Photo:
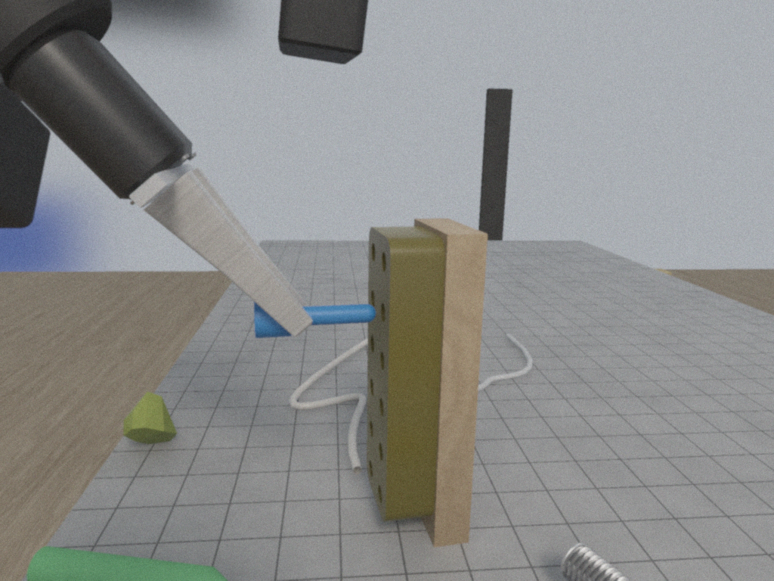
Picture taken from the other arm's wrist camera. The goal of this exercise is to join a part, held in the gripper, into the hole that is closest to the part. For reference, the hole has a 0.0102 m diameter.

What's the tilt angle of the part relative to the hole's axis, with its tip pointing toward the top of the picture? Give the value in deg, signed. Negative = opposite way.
0
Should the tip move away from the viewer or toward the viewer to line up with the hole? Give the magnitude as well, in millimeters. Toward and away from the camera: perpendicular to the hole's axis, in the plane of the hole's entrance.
Hard to tell from this view: somewhere between 3.0 mm toward and 8.0 mm away. A closer look or another angle would help.
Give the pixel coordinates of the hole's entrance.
(382, 312)
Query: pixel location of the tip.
(375, 312)
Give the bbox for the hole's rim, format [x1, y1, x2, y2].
[380, 303, 385, 322]
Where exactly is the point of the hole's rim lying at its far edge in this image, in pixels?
(380, 312)
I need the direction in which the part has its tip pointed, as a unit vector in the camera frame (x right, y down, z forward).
[0.98, -0.03, 0.22]
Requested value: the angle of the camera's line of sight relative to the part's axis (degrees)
79°
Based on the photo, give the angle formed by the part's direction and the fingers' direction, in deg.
50°
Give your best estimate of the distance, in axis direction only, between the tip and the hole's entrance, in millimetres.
4.0 mm
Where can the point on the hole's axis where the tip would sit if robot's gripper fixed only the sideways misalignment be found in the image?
(375, 313)
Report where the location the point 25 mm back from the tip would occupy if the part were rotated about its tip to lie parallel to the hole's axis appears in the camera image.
(327, 315)
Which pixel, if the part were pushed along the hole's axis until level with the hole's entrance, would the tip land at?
(382, 312)
